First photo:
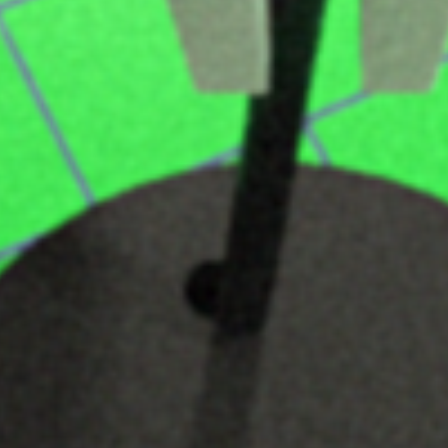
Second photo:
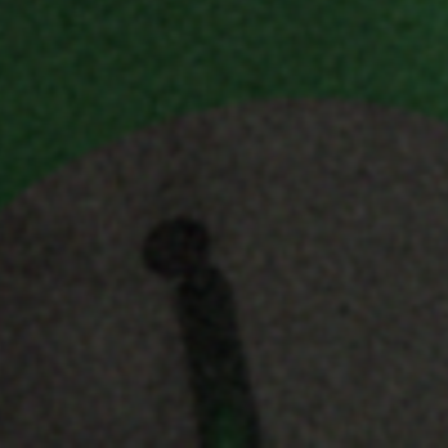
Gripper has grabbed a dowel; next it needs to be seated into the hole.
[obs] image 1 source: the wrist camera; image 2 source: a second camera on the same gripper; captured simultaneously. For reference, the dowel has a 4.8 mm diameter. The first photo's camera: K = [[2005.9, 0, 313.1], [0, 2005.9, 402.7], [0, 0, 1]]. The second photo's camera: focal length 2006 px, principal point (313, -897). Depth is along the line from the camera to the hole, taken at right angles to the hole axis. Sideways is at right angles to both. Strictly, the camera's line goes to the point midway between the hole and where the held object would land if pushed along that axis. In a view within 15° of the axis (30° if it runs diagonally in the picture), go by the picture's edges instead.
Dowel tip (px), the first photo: (241, 318)
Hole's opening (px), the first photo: (215, 290)
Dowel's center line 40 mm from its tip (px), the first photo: (289, 36)
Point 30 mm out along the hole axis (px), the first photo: (255, 182)
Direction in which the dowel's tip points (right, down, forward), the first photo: [-0.12, 0.48, 0.87]
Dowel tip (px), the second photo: (204, 294)
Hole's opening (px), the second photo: (175, 247)
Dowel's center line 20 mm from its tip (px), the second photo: (225, 415)
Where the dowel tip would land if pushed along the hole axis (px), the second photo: (201, 277)
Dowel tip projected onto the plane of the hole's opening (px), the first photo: (239, 324)

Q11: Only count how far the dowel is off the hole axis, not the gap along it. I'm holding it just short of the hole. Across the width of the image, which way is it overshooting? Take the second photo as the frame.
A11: To the right.

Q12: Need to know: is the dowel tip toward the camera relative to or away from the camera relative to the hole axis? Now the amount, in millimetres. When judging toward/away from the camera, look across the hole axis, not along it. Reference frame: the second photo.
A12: Away, 3 mm

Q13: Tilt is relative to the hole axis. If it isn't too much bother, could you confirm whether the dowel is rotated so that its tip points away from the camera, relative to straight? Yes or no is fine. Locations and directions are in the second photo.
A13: Yes

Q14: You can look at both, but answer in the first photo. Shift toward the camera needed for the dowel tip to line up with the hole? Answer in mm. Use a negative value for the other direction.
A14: -2

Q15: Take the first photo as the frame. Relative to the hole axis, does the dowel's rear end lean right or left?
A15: Left

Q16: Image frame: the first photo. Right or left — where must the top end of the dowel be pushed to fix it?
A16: It must be pushed to the right.

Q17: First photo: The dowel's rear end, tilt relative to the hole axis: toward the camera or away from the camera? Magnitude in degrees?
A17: Away, 14.3°
